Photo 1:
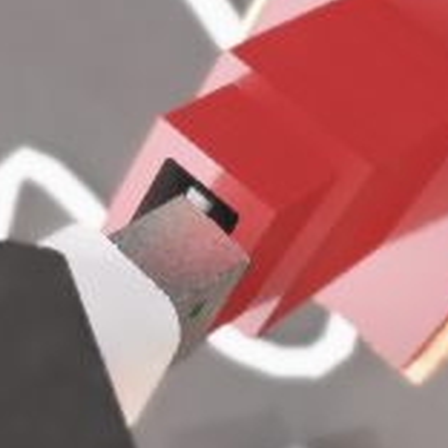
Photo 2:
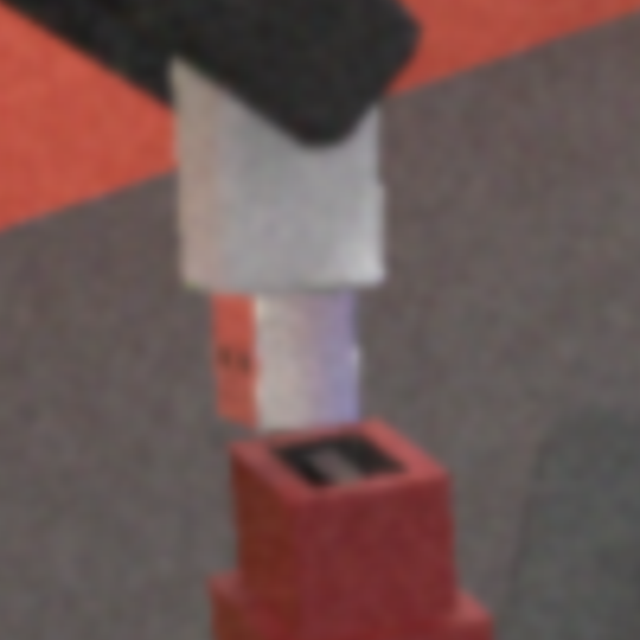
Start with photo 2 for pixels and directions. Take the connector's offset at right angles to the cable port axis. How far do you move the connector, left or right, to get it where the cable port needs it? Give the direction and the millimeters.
3 mm right

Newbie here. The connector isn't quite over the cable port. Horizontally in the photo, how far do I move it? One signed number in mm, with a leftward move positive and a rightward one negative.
-3 mm

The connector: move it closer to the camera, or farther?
Farther

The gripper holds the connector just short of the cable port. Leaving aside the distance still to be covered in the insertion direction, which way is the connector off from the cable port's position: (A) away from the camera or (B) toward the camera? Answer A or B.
B

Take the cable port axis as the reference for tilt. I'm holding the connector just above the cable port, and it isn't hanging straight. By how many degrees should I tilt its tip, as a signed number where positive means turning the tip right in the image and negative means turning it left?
1.9°

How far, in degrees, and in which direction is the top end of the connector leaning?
1.9° to the right

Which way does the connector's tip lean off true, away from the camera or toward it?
Toward

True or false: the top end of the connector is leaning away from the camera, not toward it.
True
